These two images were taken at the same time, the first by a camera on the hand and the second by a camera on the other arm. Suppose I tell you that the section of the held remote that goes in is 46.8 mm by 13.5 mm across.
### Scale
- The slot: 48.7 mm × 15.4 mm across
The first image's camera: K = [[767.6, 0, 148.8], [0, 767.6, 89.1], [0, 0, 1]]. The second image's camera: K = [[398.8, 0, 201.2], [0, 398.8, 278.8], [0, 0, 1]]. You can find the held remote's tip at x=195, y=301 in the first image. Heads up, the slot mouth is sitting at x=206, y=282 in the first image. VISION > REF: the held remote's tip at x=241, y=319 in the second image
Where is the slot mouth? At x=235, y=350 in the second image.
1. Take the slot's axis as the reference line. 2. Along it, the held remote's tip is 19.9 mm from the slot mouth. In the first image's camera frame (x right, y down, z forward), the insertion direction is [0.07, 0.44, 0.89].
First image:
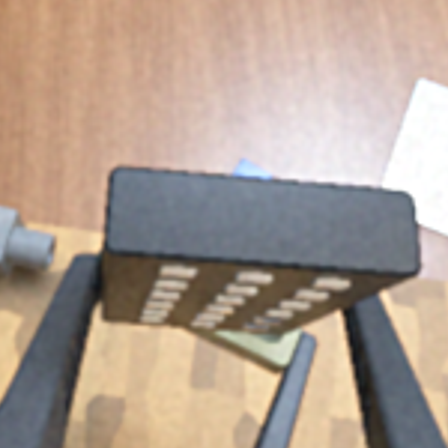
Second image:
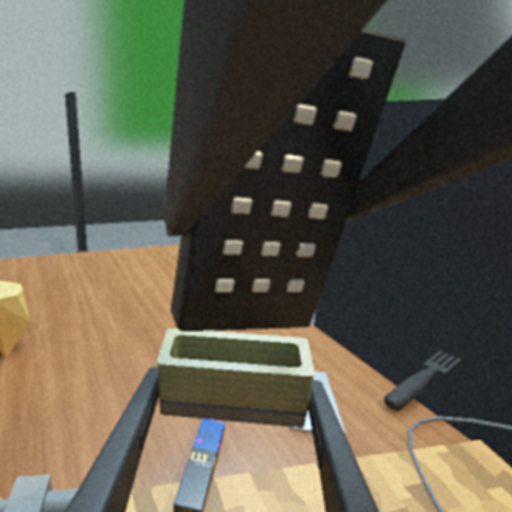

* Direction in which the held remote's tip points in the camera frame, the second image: [-0.16, 0.88, 0.45]
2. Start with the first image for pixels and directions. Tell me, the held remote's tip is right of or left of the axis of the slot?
Left
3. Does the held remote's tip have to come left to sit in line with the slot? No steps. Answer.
No
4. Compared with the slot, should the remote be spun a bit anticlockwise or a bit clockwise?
clockwise
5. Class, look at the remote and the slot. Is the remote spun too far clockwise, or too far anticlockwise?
anticlockwise
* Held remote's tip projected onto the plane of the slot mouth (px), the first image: x=196, y=316
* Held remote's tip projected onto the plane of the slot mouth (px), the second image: x=238, y=366
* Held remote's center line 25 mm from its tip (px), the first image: x=209, y=285
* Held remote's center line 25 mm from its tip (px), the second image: x=257, y=251
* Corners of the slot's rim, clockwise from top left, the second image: x=175, y=333, x=298, y=343, x=303, y=368, x=167, y=357
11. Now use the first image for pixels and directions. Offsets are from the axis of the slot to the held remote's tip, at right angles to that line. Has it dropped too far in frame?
Yes
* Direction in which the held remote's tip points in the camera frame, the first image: [-0.06, 0.39, 0.92]
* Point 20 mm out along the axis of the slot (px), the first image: x=206, y=264
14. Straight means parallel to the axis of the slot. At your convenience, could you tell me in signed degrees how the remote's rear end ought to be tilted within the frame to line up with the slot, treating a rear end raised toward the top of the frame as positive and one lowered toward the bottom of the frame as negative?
+3°
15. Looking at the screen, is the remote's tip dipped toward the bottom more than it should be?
No
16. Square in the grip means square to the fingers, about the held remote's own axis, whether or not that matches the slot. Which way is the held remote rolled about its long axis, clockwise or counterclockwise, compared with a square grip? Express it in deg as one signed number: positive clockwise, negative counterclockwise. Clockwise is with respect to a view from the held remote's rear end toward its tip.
0
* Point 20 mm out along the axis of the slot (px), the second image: x=238, y=304
